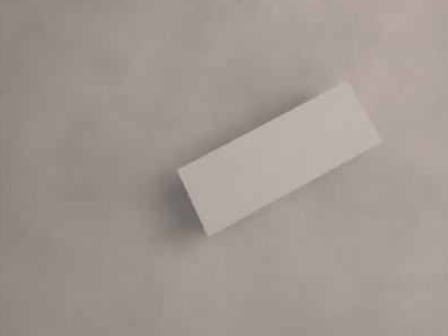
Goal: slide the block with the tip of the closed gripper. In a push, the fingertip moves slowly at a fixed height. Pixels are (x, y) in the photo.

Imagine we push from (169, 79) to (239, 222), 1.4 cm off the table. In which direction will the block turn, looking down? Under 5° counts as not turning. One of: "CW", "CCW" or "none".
CCW
